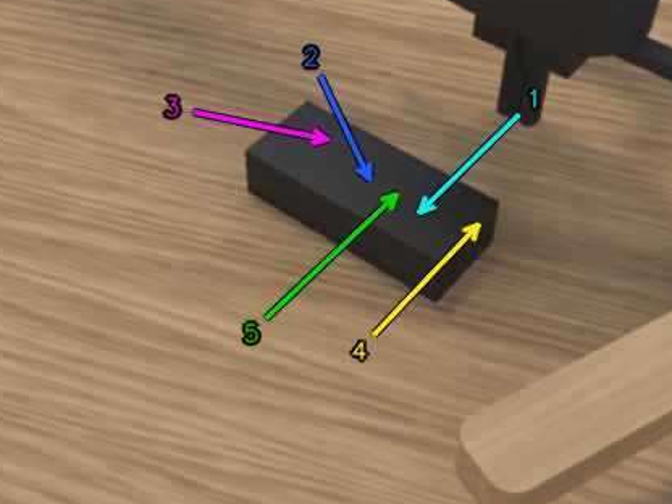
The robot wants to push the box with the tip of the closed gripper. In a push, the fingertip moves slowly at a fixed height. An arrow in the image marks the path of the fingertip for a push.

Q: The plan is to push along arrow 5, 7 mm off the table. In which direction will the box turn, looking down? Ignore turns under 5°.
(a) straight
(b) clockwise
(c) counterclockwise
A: c
